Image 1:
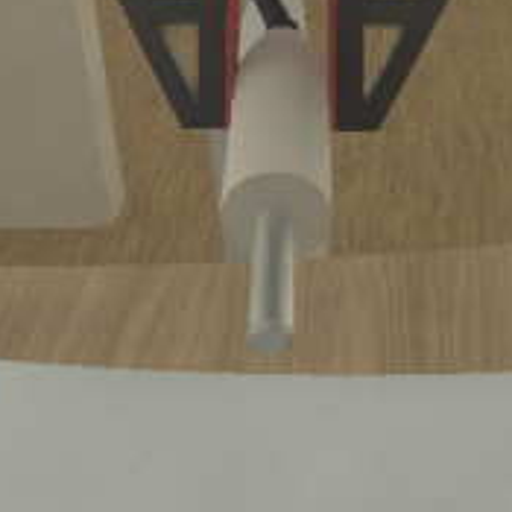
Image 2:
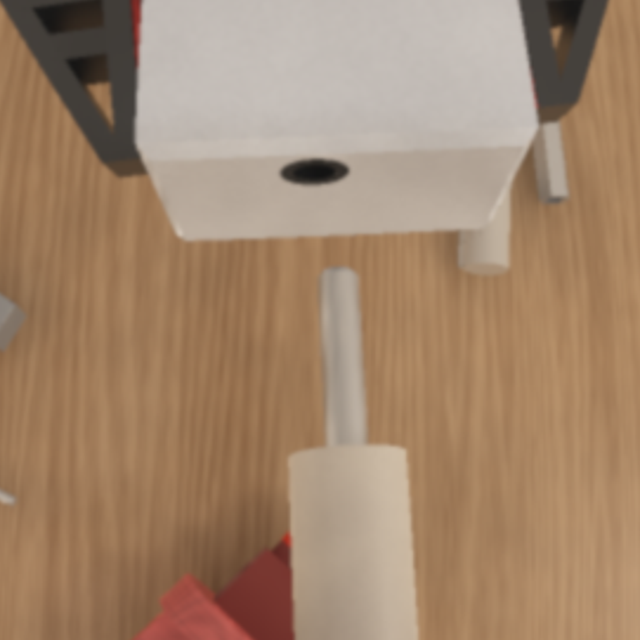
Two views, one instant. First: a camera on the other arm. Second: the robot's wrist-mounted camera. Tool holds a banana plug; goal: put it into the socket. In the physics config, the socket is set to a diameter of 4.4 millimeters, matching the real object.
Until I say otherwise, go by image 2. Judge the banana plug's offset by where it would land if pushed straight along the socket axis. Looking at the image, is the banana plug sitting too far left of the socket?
No
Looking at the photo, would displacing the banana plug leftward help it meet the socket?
Yes
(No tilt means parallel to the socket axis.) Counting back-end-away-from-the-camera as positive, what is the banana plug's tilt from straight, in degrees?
-5 degrees
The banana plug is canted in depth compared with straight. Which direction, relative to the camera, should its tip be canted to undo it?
Toward the camera
